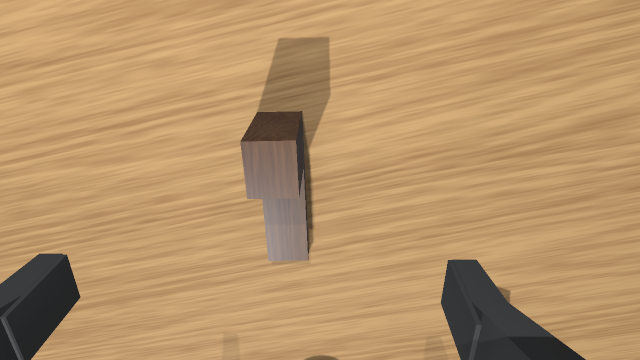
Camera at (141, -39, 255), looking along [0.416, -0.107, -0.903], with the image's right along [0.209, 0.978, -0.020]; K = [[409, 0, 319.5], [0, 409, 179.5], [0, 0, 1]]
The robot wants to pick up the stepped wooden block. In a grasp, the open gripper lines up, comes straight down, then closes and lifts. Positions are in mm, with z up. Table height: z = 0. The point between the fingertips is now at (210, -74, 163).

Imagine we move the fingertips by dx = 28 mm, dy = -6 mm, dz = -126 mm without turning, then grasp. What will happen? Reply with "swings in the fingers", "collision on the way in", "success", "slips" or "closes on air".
success
